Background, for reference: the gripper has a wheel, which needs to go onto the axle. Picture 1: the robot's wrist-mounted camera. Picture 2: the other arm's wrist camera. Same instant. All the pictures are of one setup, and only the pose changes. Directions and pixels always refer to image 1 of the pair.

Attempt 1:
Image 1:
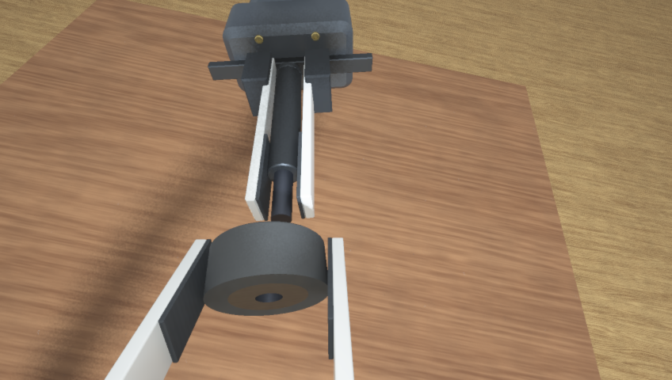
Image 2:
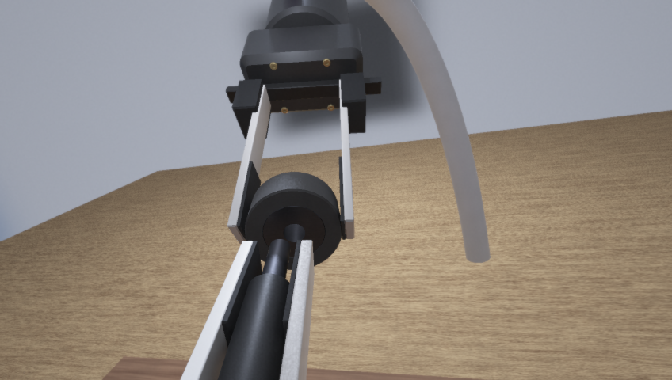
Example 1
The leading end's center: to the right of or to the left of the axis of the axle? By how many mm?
4.1 mm left
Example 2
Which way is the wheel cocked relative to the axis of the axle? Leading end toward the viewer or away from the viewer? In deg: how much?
1° away
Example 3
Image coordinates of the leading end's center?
(269, 249)

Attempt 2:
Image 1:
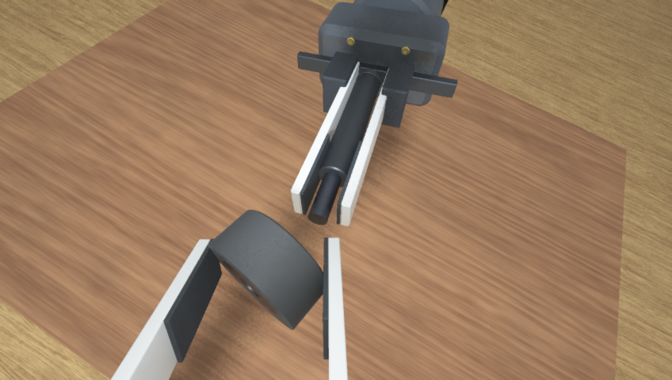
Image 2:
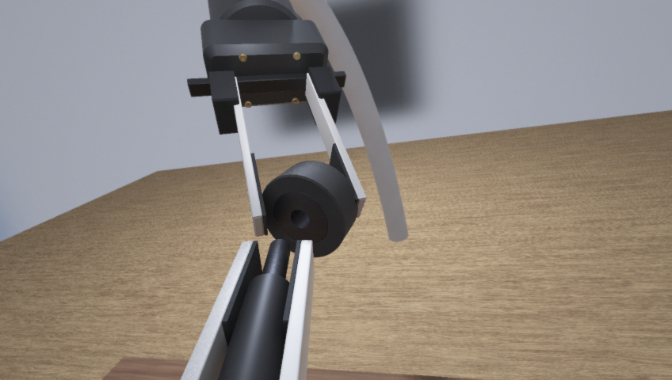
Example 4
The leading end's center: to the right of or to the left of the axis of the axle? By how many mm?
7.3 mm left
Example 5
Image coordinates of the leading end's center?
(286, 250)

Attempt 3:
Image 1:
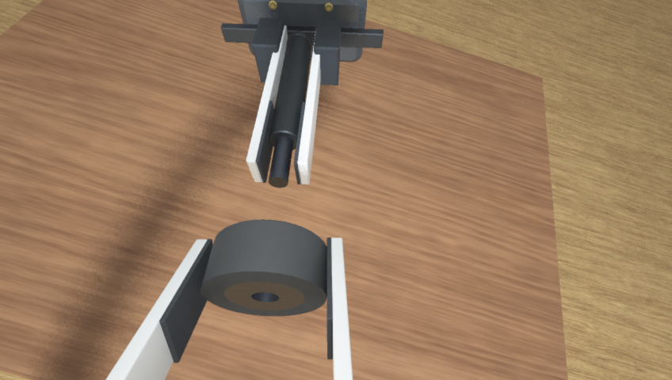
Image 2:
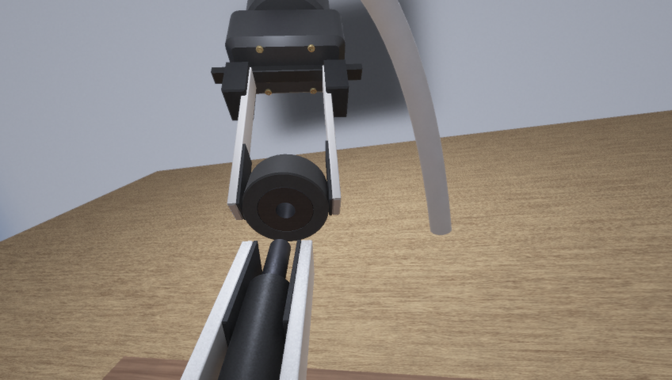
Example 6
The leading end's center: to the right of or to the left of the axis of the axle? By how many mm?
1.7 mm right
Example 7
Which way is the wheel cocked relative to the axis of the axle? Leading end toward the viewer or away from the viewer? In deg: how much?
8° away
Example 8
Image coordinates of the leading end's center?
(272, 249)
